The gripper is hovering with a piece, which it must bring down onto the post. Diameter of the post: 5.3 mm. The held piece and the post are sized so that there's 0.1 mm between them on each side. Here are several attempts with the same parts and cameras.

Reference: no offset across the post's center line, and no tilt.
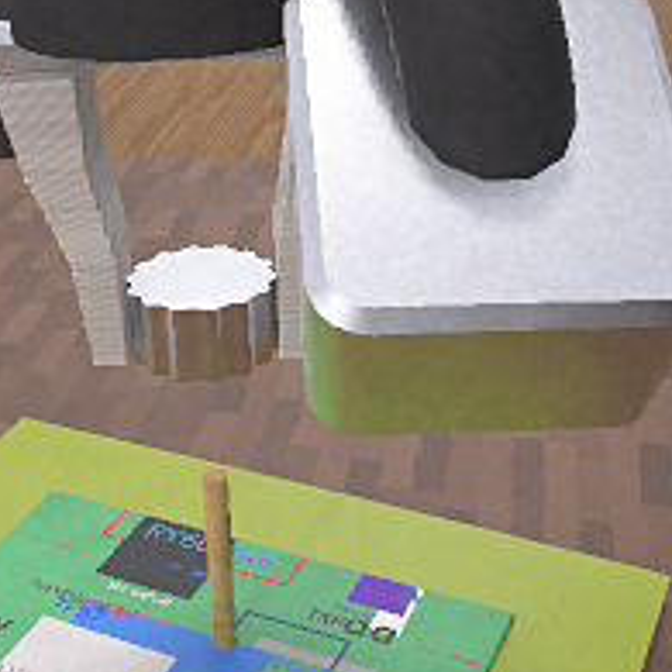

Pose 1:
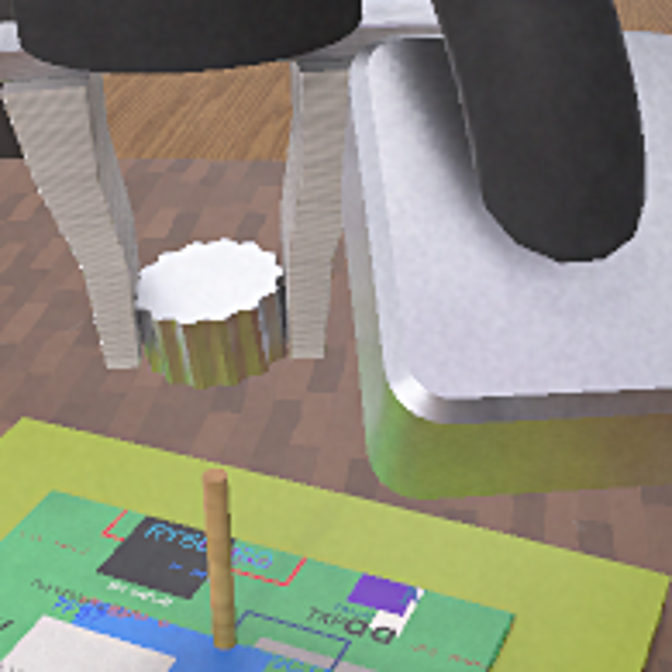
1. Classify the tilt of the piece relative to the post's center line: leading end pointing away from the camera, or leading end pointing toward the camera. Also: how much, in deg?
6 deg away
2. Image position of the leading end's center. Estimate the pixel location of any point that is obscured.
[219, 343]
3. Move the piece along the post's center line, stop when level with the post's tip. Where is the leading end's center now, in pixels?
[227, 475]
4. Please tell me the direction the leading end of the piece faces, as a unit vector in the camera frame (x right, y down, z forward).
[0.21, 0.72, 0.66]

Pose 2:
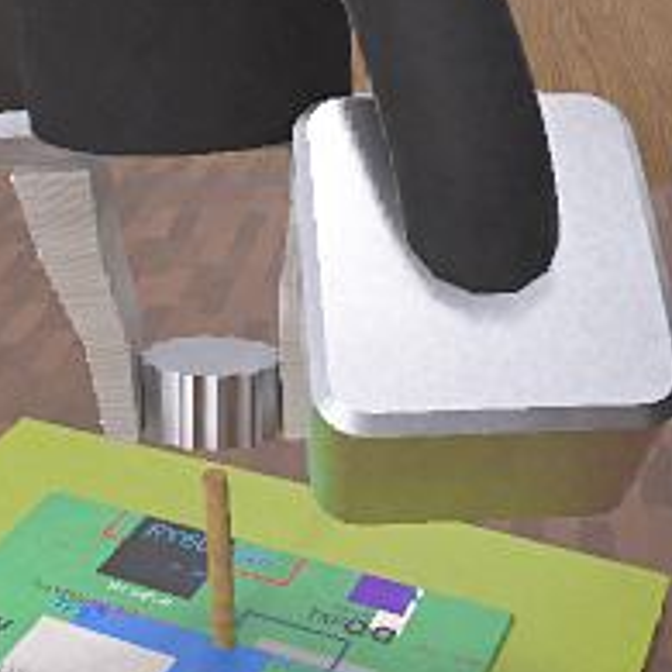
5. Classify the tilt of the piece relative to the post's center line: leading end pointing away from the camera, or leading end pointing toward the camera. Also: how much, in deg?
12 deg toward
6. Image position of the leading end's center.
[211, 425]
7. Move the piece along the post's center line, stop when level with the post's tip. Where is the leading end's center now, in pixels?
[214, 475]
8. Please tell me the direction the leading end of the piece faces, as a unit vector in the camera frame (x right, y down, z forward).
[0.02, 0.92, 0.40]
